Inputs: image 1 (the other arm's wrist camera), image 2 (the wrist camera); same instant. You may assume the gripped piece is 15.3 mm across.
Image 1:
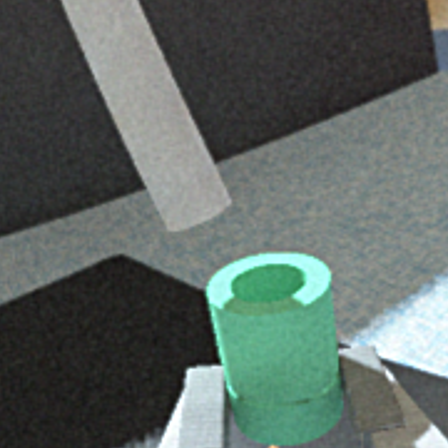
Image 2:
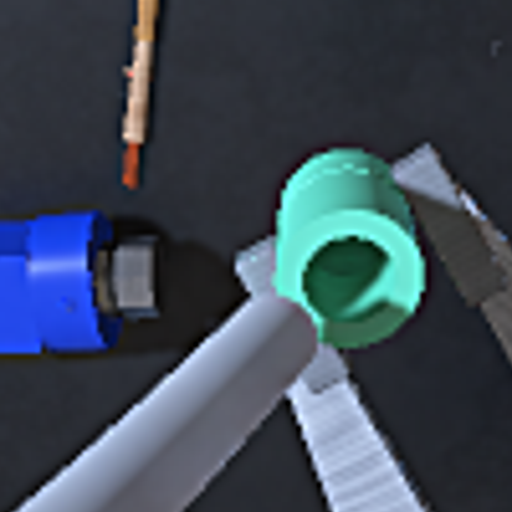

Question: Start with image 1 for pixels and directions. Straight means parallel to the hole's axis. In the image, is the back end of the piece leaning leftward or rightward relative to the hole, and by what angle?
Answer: Leftward, 16.3°
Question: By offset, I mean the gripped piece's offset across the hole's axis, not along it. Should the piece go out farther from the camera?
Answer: No
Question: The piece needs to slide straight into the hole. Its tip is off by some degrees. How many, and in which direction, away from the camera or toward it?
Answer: 10.7 degrees, toward the camera.
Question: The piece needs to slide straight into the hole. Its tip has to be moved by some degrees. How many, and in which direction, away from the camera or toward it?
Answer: 10.7 degrees, away from the camera.
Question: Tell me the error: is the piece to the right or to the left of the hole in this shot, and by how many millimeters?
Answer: To the left, 12 millimeters
